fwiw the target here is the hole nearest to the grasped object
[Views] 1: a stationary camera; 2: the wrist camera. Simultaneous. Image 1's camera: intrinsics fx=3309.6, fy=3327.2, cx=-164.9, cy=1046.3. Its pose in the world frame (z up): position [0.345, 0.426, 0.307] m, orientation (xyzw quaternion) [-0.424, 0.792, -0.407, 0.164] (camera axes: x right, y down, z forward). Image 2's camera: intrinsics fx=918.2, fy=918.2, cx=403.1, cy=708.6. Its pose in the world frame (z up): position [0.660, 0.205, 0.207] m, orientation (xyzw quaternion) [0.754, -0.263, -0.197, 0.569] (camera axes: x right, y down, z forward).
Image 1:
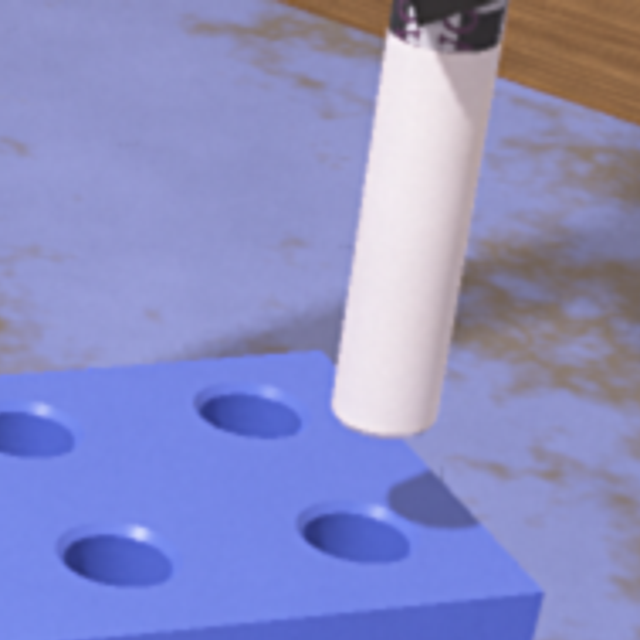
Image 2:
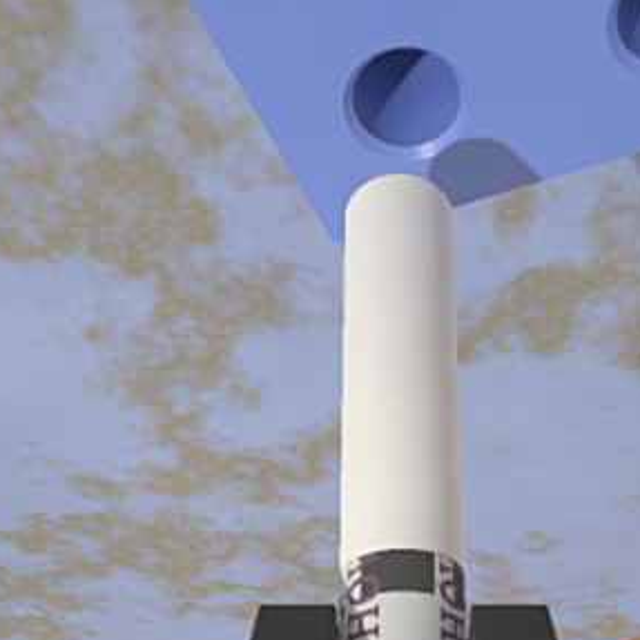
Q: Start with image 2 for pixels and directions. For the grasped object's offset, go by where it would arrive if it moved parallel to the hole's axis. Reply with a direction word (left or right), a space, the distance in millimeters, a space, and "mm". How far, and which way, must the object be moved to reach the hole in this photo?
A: right 1.0 mm

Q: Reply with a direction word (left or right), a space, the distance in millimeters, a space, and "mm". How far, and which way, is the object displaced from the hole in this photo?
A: left 1.0 mm

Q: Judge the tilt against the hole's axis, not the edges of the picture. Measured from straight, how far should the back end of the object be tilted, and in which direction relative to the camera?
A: 2°, away from the camera

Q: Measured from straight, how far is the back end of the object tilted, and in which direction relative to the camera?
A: 2°, toward the camera

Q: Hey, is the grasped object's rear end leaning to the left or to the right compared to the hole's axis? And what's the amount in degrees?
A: 0°

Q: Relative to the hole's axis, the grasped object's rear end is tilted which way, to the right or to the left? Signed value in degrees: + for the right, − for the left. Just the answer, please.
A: 0

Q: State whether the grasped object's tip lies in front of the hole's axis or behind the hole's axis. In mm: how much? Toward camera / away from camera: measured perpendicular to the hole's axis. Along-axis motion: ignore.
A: 0.0 mm
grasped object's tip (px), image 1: (383, 417)
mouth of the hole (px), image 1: (358, 531)
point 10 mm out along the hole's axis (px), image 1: (372, 463)
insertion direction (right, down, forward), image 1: [-0.09, 0.78, 0.61]
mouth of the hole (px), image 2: (406, 107)
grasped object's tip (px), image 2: (399, 214)
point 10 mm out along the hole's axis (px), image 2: (406, 169)
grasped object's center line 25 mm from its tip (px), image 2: (400, 383)
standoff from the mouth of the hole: 17.0 mm
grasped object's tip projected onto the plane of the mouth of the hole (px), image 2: (399, 107)
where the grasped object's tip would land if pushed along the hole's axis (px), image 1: (358, 535)

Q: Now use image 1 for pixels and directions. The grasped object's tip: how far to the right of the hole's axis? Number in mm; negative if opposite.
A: +0.2

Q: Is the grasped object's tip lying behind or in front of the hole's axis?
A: in front
